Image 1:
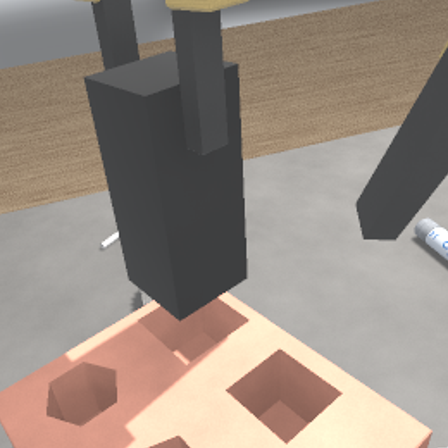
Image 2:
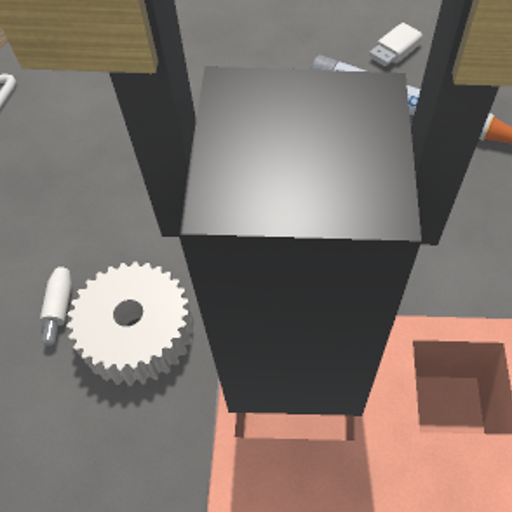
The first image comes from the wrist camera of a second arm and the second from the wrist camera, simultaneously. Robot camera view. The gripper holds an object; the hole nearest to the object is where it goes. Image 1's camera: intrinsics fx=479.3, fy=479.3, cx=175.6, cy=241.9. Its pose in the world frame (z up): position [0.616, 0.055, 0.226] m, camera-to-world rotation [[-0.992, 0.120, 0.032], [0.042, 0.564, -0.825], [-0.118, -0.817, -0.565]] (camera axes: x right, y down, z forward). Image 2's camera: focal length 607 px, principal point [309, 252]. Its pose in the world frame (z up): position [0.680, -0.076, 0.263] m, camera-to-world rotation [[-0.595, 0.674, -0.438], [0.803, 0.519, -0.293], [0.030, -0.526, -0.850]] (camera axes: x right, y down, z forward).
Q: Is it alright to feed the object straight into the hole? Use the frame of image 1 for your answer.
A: Yes. It's lined up and straight, so push it straight in.
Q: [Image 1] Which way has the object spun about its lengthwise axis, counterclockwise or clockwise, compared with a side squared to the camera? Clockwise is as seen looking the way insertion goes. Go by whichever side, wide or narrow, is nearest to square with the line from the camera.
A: counterclockwise
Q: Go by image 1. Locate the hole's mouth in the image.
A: [192, 320]
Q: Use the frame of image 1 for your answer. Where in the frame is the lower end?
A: [186, 278]
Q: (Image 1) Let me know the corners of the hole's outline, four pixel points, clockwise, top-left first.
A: [137, 320], [197, 283], [250, 320], [186, 364]
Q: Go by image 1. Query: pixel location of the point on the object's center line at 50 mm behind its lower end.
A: [174, 183]
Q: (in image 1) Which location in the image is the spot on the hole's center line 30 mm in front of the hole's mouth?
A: [186, 273]
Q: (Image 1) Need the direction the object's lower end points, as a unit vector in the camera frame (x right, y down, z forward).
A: [0.12, 0.82, 0.56]
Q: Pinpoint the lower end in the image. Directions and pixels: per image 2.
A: [297, 351]
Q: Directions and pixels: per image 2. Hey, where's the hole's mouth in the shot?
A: [296, 381]
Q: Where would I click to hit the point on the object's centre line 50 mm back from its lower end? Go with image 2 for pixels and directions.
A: [299, 271]
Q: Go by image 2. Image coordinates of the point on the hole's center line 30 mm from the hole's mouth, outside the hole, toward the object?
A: [297, 347]
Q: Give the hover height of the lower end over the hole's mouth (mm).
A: 26.5 mm
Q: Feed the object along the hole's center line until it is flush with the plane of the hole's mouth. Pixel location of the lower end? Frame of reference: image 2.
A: [296, 381]
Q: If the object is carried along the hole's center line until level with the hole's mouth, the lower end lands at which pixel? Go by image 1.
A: [192, 320]
